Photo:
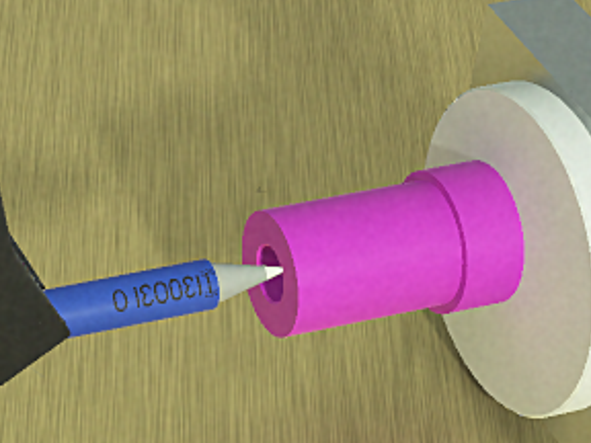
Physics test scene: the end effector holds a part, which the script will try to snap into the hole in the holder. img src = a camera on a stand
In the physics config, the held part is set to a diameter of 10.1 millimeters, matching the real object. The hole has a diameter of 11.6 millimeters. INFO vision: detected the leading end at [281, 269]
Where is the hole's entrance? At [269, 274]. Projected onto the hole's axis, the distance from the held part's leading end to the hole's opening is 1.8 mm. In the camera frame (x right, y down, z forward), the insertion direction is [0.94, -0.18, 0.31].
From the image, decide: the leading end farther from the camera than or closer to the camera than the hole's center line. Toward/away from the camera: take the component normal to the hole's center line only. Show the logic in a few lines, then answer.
Leading end at [281, 269], hole at [269, 274]
Gap along the axis ≈ 1.8 mm
Pushed straight in, it lands at [289, 268]
Its miss has a component of 21.0 px closer to the camera
Scale that way ≈ 2.02 px/mm
Offset = 21.0 / 2.02 = 10.4 mm
So: closer

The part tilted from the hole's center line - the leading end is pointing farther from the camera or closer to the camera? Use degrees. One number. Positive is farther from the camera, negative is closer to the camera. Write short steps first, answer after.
Leading end at [281, 269]
30 mm back along its center line: [142, 297]
If it were straight, that would be at [142, 297]
The difference has a component of 0.0 px closer to the camera
At about 1.81 px/mm, that's 0.0 / 1.81 = 0.0 mm
Its back end leans asin(0.0 / 30) = 0° that way
So: 0
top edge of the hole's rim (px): [263, 246]
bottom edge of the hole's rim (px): [275, 302]
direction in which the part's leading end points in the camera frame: [0.94, -0.18, 0.31]
